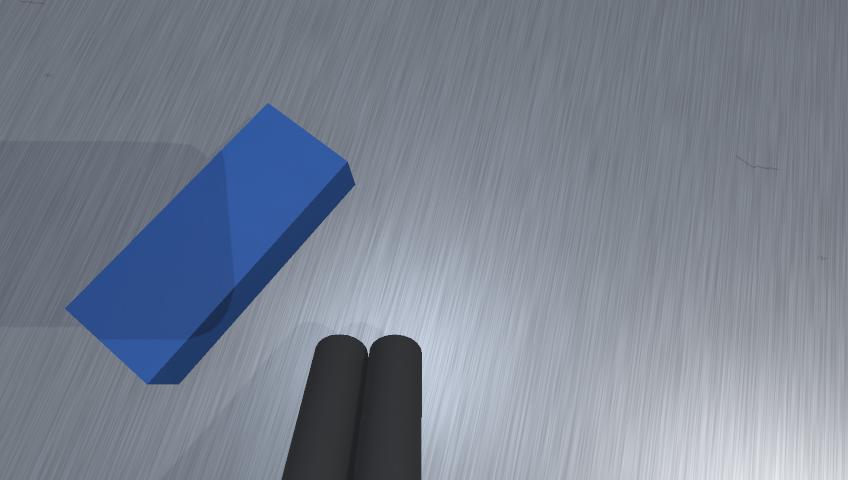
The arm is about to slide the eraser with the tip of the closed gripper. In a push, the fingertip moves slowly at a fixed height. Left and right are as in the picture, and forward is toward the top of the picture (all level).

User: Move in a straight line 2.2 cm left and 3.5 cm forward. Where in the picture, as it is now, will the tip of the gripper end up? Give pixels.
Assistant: (270, 186)

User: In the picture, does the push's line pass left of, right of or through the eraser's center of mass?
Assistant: Right of it

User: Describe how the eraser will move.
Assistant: It slides, and turns counterclockwise by about 35° (seen from above).

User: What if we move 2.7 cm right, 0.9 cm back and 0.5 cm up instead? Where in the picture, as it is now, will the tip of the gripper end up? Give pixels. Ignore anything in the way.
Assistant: (517, 407)
